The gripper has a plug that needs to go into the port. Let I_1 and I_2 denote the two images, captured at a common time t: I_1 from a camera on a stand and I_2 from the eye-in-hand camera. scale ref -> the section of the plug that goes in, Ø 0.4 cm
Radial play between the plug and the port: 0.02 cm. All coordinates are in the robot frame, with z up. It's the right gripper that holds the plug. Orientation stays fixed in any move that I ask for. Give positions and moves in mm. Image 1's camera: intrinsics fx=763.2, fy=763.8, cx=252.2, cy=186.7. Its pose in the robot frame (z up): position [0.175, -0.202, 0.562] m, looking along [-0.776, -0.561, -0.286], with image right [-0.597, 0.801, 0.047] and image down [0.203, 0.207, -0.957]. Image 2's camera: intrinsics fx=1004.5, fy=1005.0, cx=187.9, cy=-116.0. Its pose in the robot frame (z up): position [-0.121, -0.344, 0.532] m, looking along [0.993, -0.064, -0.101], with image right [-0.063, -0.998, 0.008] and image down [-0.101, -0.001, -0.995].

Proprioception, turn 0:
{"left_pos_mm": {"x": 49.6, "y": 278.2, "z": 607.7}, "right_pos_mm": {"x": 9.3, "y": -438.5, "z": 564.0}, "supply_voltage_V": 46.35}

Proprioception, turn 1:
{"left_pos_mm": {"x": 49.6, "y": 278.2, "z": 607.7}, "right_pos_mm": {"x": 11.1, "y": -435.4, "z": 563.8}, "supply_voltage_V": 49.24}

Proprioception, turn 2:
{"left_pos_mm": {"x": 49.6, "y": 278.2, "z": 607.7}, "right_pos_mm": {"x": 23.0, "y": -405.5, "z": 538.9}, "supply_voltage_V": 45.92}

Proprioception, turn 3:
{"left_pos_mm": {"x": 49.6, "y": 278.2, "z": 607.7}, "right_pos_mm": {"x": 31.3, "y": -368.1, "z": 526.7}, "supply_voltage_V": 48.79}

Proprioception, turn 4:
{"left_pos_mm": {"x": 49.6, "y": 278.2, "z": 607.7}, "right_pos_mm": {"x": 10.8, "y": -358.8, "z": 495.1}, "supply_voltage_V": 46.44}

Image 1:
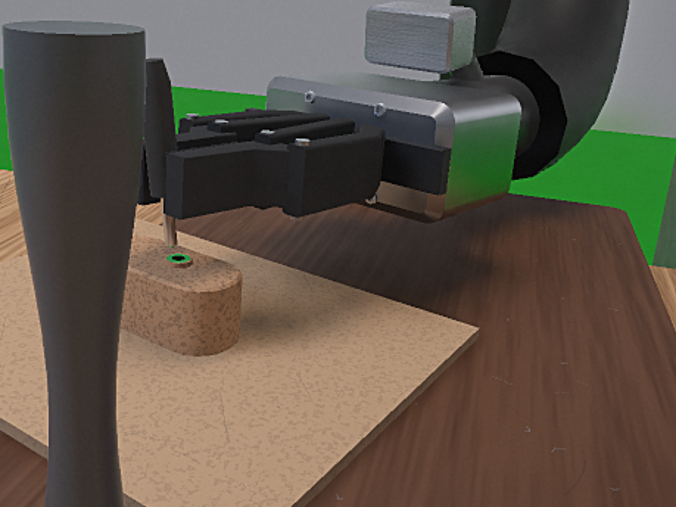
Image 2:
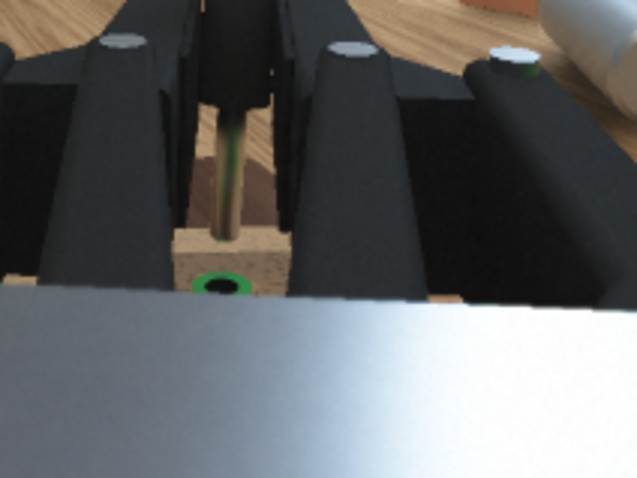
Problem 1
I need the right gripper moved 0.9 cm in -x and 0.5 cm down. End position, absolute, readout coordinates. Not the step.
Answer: {"x": 1.8, "y": -358.8, "z": 490.1}
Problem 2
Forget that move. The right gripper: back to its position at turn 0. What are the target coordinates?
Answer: {"x": 9.3, "y": -438.5, "z": 564.0}
